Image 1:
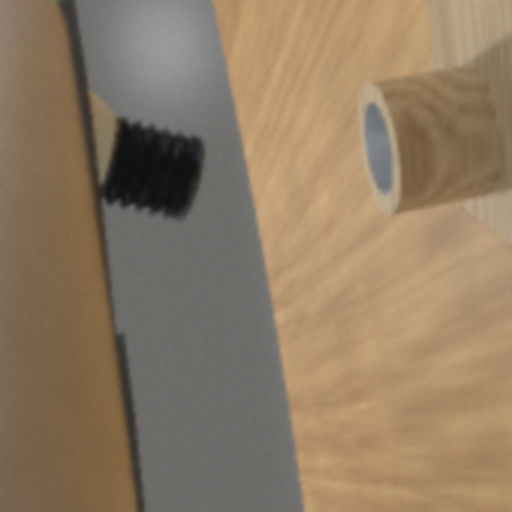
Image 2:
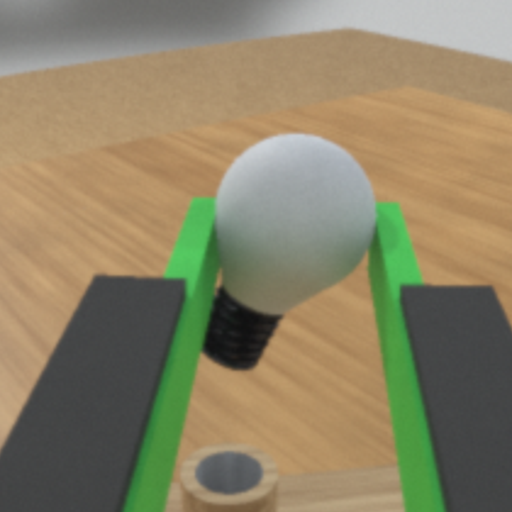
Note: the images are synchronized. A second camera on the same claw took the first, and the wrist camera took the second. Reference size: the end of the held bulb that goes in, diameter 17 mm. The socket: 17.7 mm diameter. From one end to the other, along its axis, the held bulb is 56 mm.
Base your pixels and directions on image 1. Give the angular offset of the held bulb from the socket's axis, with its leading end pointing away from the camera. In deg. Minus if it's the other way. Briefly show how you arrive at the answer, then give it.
If it were straight, the held bulb would be seen about 85° from end-on
It's seen about 76° from end-on
Its back end leans 85 - 76 = 9° toward the camera, so its leading end points away from the camera
So: 9
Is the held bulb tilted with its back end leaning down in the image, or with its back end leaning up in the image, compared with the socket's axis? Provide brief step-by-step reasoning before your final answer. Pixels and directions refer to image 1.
Leading end at (190, 180)
10 mm back along its center line: (139, 167)
If it were straight, that would be at (137, 188)
The difference has a component of 20.7 px up in the image
At about 5.41 px/mm, that's 20.7 / 5.41 = 3.8 mm
Its back end leans asin(3.8 / 10) = 22° that way, so its leading end points down in the image
So: up
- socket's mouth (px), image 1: (378, 148)
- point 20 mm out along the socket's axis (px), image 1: (276, 167)
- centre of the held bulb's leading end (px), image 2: (225, 350)
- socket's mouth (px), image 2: (229, 472)
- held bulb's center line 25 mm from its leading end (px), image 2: (270, 263)
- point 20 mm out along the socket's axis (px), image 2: (228, 410)
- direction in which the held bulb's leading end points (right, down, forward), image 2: [-0.42, 0.86, 0.30]
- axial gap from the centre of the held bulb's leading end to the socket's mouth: 36.1 mm
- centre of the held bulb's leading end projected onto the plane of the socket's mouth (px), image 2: (226, 467)
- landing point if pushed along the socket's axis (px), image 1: (374, 147)
